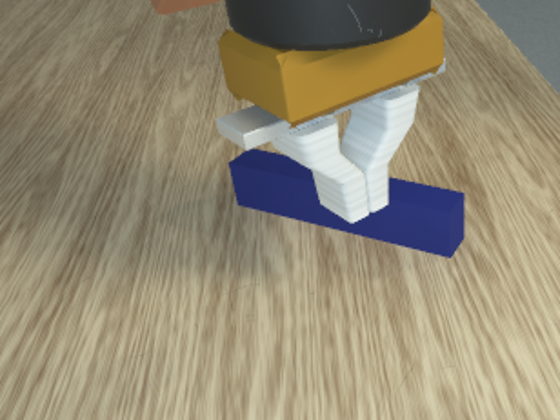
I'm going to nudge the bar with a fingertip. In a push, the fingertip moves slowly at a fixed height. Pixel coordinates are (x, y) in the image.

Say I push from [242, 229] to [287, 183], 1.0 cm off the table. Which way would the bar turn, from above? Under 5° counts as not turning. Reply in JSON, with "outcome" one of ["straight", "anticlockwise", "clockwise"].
{"outcome": "clockwise"}
